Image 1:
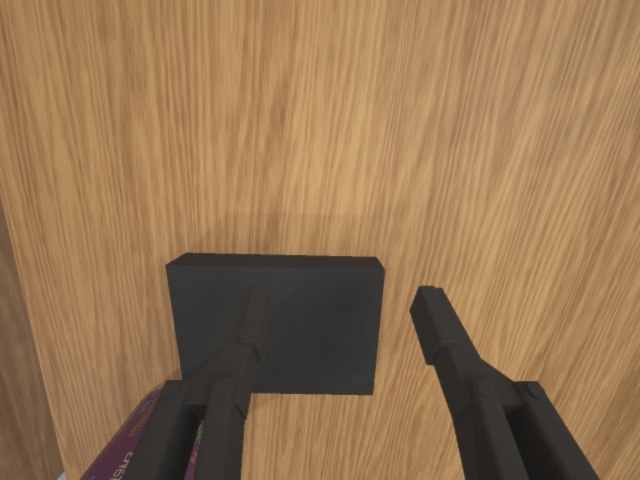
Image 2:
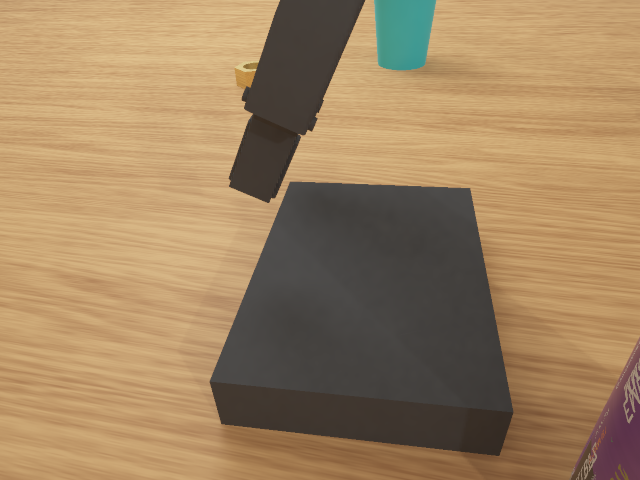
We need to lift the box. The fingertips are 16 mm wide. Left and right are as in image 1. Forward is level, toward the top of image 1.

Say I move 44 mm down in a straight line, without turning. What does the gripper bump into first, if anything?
The box
